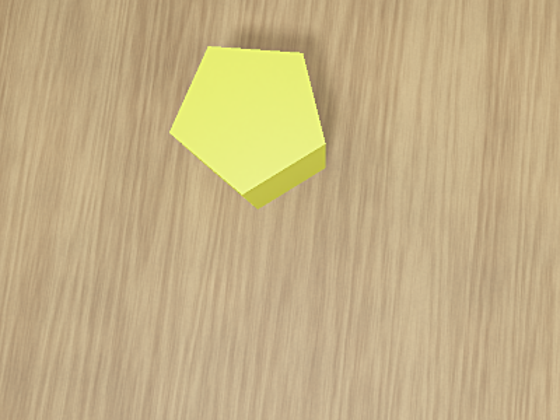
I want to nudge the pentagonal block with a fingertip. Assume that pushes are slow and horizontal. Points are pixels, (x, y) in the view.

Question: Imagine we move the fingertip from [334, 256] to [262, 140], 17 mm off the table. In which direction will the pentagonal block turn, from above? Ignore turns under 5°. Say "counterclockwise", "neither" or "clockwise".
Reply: neither
